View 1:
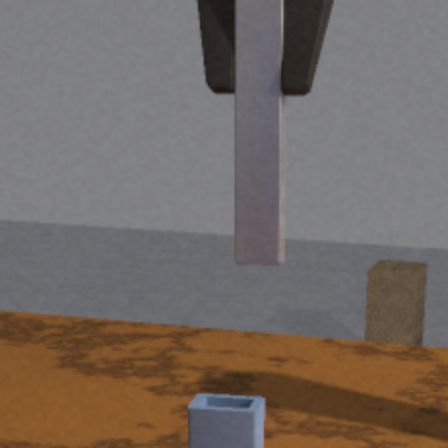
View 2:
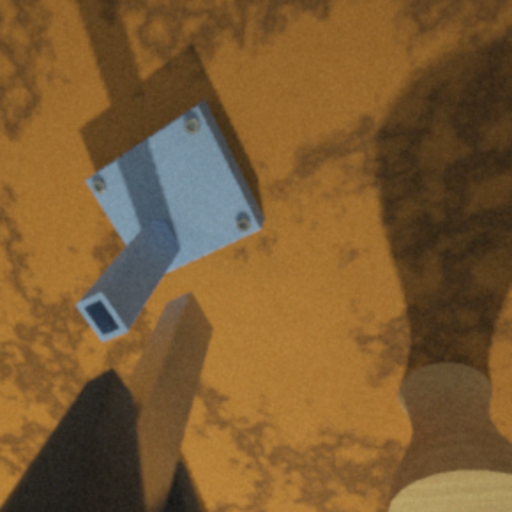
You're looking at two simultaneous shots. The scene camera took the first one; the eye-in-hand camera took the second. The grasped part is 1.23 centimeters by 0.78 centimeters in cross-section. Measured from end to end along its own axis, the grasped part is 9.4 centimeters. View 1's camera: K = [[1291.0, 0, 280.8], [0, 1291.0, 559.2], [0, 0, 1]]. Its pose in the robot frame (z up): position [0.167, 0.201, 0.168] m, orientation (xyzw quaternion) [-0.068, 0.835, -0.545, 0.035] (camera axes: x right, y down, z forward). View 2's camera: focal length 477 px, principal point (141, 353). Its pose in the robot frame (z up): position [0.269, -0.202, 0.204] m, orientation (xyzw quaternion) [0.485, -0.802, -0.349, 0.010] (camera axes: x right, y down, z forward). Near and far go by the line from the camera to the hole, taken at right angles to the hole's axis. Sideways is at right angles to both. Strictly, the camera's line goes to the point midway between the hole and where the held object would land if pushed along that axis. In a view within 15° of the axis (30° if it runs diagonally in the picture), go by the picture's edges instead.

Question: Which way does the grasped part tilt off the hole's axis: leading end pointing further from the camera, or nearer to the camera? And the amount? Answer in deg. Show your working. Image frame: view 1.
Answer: If it were straight, the grasped part would be seen about 79° from end-on
It's seen about 85° from end-on
Its back end leans 85 - 79 = 6° further from the camera, so its leading end points nearer to the camera
Final answer: nearer, 6°
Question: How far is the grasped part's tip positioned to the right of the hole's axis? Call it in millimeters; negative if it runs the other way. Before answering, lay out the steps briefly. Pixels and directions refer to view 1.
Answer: Leading end at (259, 264), hole at (226, 402)
Gap along the axis ≈ 25.8 mm
Pushed straight in, it lands at (258, 356)
Its miss has a component of 32.0 px to the right
Scale that way ≈ 3.8 px/mm
Offset = 32.0 / 3.8 = 8.4 mm
Final answer: 8.4
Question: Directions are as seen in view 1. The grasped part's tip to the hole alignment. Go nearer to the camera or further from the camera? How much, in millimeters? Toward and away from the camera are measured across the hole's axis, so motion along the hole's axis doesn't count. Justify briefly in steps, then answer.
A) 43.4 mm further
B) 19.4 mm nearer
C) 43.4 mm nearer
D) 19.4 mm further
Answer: View 1: leading end at (259, 264), hole at (226, 402)
View 2: leading end at (190, 315), hole at (101, 318)
Let g be the gap along the axis, d the offset away from view 1's camera, and s the offset to the right in view 1
s ≈ 8.4 mm
In view 1 it looks 37.3 mm out along the axis: 0.96 g + 0.29 d = 37.3
In view 2 it looks -14.6 mm out along the axis: 0.64 g - 0.75 d + 0.17 s = -14.6
Solving: g = 25.8 mm, d = 43.4 mm
Final answer: C
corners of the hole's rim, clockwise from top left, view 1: (205, 396), (254, 399), (248, 408), (198, 405)
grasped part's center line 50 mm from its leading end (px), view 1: (260, 66)
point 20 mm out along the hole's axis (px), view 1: (226, 322)
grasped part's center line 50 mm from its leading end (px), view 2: (142, 444)
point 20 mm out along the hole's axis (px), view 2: (78, 349)
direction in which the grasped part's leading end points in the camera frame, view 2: [0.26, -0.52, 0.81]
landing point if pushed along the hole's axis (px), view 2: (211, 271)
